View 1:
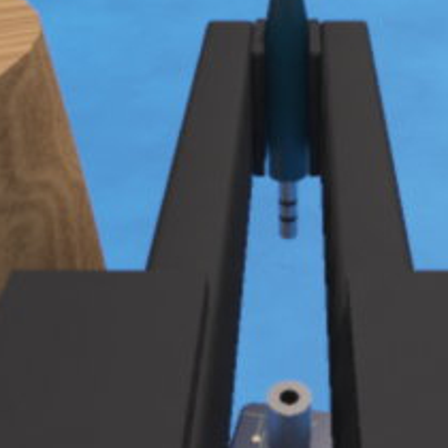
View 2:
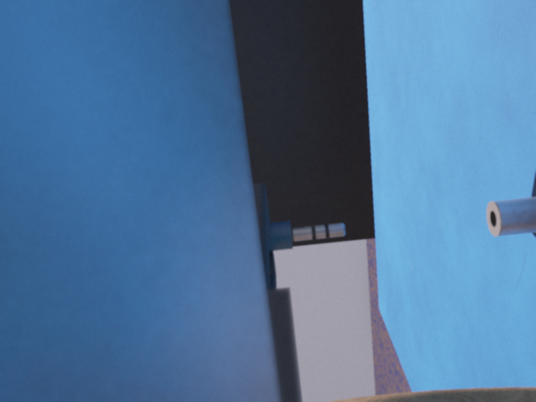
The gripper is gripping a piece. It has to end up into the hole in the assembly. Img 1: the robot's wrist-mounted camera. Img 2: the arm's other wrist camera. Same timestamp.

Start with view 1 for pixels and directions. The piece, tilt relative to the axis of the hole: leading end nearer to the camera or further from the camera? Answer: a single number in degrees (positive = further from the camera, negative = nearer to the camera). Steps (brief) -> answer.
If it were straight, the piece would be seen about 55° from end-on
It's seen about 55° from end-on
Its back end leans 55 - 55 = 0°
Answer: 0
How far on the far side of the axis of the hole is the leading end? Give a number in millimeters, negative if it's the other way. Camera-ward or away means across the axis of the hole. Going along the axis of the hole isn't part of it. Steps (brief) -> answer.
View 1: leading end at (288, 235), hole at (289, 397)
View 2: leading end at (344, 229), hole at (493, 218)
Let g be the gap along the axis, d the offset away from view 1's camera, and s the offset to the right in view 1
s ≈ 0.0 mm
In view 1 it looks 28.5 mm out along the axis: 0.71 g + 0.71 d = 28.5
In view 2 it looks 35.8 mm out along the axis: 0.94 g + 0.32 d - 0.14 s = 35.8
Solving: g = 37.0 mm, d = 3.1 mm
Answer: +3.1
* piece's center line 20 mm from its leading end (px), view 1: (287, 143)
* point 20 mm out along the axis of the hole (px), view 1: (288, 319)
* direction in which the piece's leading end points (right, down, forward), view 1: [0.00, 0.91, 0.41]
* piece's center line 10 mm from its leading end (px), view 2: (306, 233)
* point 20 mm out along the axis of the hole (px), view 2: (413, 227)
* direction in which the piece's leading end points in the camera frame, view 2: [0.99, -0.11, -0.04]
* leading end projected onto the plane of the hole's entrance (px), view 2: (488, 214)
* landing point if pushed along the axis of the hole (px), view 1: (289, 385)
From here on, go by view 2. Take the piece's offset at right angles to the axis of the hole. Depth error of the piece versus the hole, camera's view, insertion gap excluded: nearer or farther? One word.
farther
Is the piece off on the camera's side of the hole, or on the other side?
the other side
